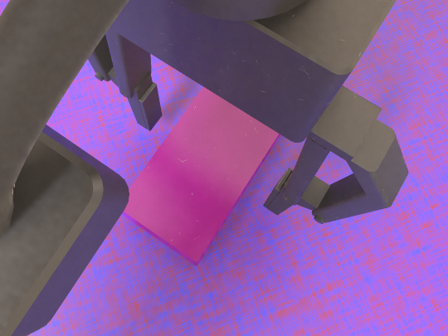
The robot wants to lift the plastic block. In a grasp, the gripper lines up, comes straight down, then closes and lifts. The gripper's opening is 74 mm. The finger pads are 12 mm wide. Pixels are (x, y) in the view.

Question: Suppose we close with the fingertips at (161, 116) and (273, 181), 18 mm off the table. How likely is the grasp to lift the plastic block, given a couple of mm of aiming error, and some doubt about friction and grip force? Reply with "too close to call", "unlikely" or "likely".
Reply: likely
